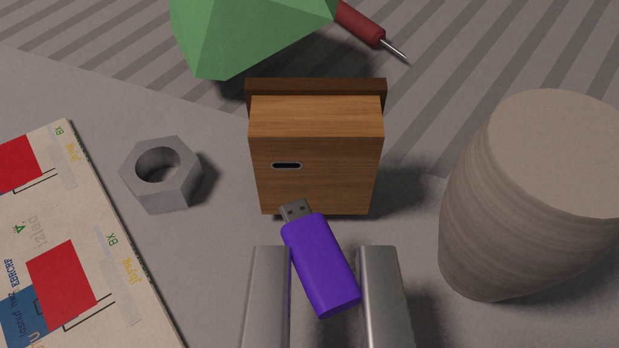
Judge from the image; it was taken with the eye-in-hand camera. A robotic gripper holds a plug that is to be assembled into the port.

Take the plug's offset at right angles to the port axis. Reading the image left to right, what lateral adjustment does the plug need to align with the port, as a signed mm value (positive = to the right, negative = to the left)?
-2.0 mm
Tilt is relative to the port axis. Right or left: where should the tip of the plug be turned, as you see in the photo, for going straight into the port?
right
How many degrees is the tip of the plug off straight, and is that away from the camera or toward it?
2°, away from the camera
